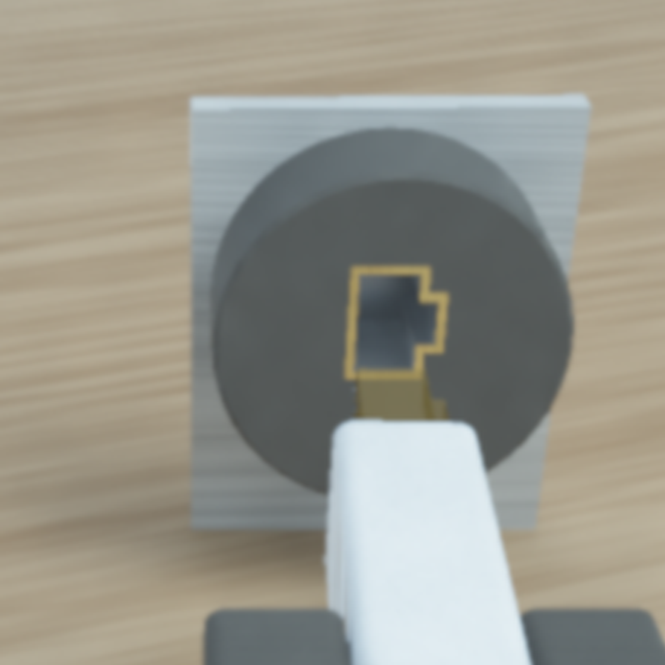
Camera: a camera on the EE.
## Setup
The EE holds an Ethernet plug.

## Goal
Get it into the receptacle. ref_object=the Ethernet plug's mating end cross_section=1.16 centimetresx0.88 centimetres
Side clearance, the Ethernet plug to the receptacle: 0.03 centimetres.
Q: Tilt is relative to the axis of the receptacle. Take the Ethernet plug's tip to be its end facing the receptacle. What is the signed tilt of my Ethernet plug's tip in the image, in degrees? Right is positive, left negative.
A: 2°

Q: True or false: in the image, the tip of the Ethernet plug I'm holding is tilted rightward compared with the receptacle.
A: True

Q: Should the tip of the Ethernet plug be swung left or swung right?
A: It should be swung left.

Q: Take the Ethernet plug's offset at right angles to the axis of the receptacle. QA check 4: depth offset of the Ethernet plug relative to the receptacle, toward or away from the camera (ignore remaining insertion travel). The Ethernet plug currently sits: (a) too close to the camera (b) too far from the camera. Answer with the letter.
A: a

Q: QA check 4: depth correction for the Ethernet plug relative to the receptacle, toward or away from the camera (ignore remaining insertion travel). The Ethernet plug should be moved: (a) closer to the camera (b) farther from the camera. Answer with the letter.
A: b

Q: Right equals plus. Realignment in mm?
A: 2.5 mm

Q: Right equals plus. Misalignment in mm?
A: -2.5 mm
